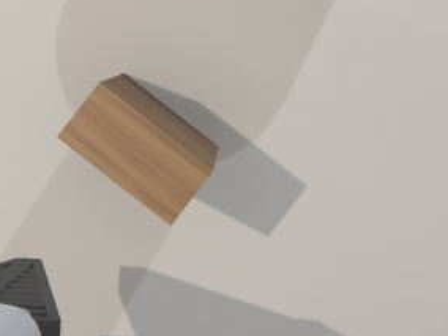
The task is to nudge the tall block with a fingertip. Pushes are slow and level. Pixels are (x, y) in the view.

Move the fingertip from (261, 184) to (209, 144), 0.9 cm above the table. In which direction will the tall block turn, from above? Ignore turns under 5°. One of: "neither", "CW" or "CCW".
CCW
